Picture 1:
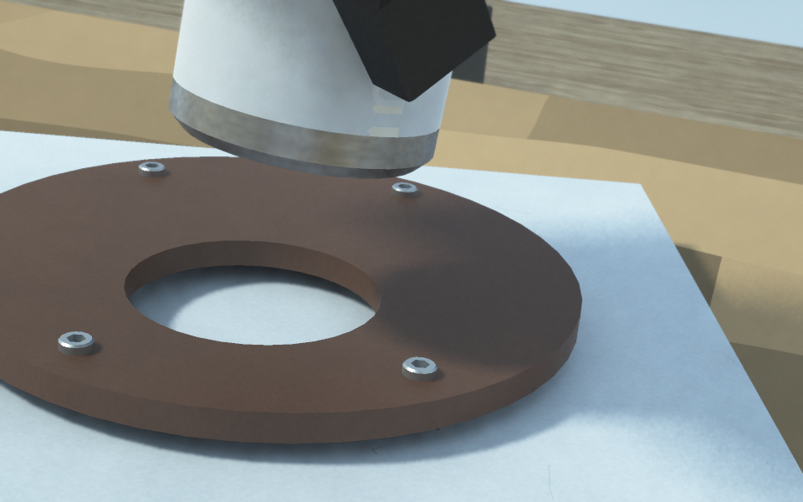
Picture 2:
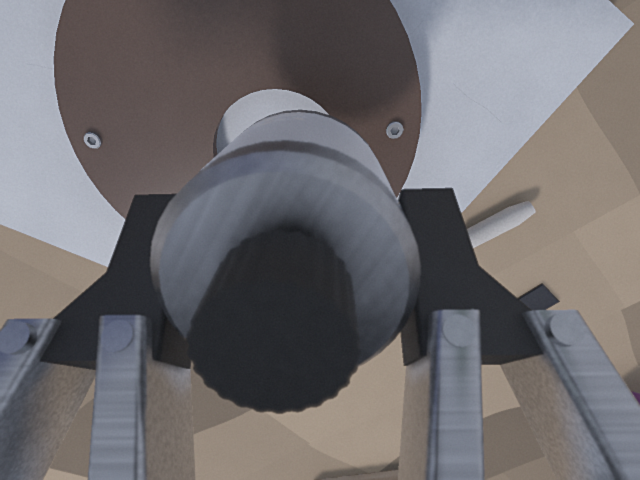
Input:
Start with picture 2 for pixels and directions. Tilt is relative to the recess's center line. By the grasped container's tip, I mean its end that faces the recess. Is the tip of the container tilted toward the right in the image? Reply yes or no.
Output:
yes
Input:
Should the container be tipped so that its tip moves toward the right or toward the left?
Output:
Its tip should move toward the left.
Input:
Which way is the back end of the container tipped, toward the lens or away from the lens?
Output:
Toward the lens
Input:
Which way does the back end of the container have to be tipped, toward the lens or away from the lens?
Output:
Away from the lens
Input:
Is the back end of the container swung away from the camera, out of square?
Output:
No
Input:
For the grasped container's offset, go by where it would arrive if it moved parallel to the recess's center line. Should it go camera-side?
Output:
No.
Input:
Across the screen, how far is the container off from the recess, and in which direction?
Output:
7.8 mm to the right
